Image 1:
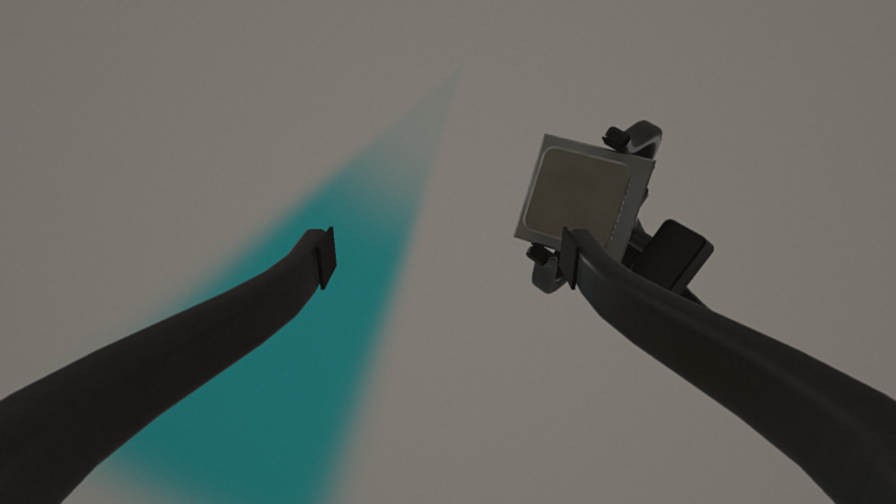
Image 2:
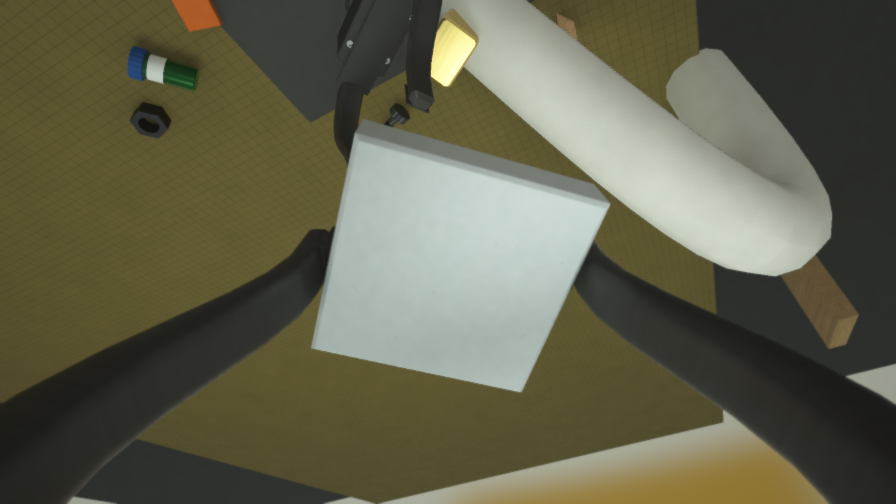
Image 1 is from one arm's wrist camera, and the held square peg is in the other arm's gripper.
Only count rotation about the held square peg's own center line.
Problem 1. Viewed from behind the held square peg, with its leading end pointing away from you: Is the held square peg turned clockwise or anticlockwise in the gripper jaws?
clockwise

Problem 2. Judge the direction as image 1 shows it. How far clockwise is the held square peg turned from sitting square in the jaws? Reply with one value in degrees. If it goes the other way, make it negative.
-16.2
